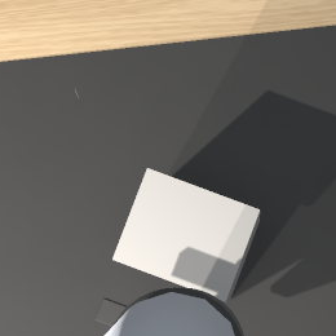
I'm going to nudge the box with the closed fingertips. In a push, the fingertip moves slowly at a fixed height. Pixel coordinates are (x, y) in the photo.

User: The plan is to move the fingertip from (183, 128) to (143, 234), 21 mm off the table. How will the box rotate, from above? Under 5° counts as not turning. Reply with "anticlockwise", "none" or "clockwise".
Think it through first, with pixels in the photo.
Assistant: In the photo, it goes mostly down.
The center of mass is at (191, 238).
The push's line passes left of the center of mass.
Pushing down, left of the center of mass, turns it counterclockwise.
Answer: anticlockwise
